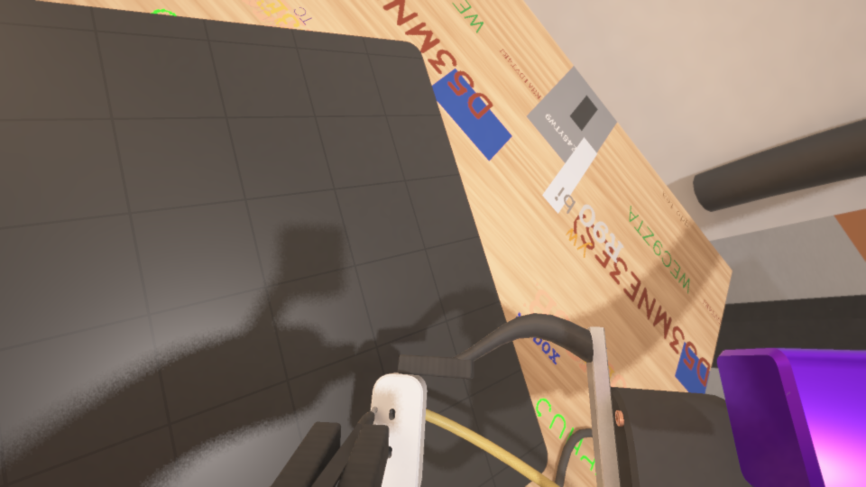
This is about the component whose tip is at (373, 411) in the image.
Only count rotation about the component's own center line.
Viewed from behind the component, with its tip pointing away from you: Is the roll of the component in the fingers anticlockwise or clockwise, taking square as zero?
clockwise
